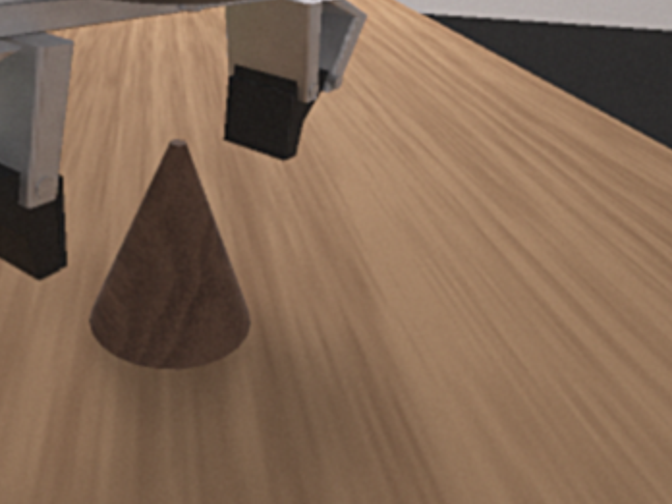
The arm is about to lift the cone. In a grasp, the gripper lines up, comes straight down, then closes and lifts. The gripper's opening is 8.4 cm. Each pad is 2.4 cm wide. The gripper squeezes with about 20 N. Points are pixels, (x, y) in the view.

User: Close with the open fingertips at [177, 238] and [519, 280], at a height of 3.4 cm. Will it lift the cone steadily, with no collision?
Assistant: No
